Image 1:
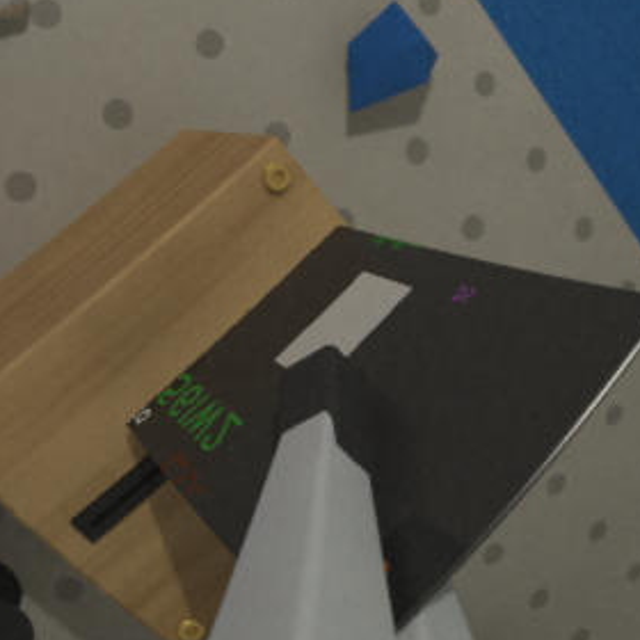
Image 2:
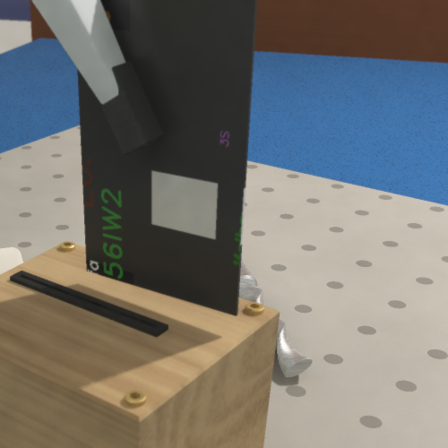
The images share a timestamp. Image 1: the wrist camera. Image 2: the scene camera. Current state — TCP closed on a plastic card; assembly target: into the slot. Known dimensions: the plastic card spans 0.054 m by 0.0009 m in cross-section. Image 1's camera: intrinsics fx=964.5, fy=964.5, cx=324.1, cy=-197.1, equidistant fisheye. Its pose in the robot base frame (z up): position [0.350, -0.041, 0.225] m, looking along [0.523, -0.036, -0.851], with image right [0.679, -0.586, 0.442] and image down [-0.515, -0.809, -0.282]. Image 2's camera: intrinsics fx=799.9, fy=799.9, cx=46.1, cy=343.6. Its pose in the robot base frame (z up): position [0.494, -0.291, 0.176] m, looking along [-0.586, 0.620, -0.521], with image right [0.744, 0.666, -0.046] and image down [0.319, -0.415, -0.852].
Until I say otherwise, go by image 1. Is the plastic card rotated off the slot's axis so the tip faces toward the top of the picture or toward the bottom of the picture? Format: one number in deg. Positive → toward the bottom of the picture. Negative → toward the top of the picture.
-1.0
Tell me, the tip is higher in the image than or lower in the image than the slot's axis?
Higher
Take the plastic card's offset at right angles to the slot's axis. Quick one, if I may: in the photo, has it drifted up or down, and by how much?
Up, 21.5 mm
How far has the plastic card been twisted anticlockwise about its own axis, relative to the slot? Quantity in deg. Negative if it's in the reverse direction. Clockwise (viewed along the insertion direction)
1.2
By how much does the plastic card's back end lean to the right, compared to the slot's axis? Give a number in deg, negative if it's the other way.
-1.2
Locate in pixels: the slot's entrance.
(200, 432)
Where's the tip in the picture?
(235, 325)
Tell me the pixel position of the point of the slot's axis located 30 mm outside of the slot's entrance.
(264, 488)
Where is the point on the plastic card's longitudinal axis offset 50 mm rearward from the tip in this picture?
(365, 403)
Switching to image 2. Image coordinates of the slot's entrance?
(84, 299)
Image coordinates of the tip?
(157, 292)
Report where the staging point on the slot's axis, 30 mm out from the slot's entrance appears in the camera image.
(81, 207)
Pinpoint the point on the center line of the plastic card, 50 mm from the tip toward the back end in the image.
(157, 127)
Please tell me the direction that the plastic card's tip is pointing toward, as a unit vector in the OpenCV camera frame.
[0.07, 0.86, 0.50]
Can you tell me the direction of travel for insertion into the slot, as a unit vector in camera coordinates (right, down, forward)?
[0.05, 0.85, 0.52]
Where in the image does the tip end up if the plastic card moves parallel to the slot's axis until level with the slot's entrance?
(157, 301)
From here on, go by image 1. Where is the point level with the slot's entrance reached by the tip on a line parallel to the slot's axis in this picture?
(229, 322)
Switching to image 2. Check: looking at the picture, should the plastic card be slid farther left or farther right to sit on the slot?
Farther left
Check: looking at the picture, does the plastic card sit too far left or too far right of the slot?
Too far right
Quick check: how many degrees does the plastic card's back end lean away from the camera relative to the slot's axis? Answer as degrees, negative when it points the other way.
1.0
